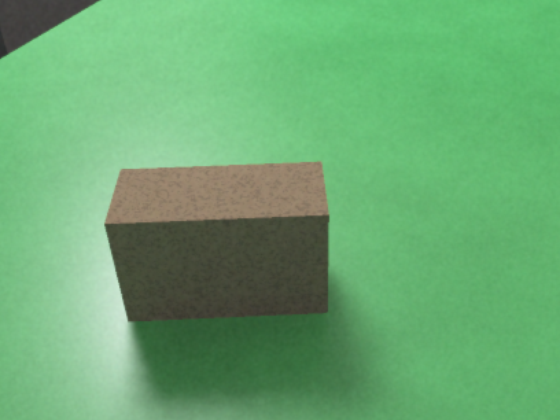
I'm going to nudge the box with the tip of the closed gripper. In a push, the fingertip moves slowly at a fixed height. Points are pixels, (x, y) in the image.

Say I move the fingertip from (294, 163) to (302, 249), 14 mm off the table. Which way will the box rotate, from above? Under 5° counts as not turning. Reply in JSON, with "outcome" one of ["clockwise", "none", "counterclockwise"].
{"outcome": "clockwise"}

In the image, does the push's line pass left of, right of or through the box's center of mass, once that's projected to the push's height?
Right of it

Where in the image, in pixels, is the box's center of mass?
(224, 241)

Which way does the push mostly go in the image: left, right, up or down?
down
